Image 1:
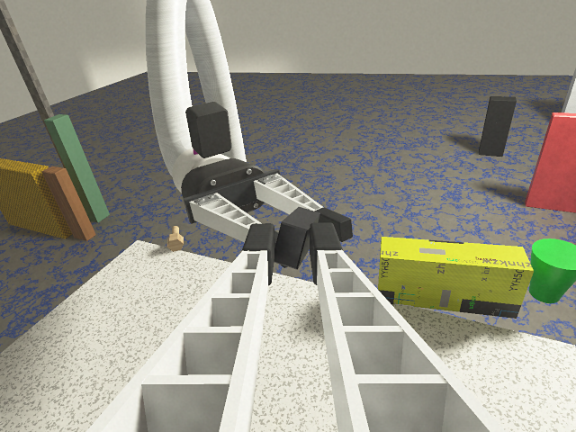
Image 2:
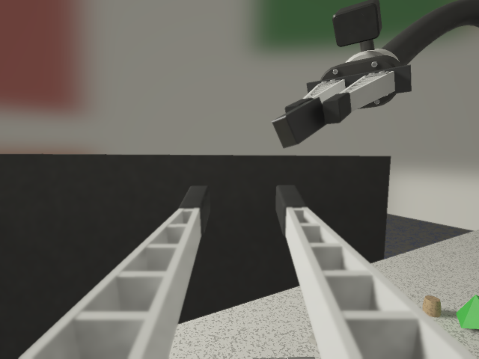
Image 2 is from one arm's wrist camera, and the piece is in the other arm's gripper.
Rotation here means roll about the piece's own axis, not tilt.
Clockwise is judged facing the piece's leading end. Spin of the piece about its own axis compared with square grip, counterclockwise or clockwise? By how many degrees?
15 degrees counterclockwise

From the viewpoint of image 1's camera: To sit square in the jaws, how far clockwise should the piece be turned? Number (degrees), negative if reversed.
-15

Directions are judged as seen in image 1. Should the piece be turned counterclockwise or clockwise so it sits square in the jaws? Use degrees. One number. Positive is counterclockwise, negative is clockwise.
15
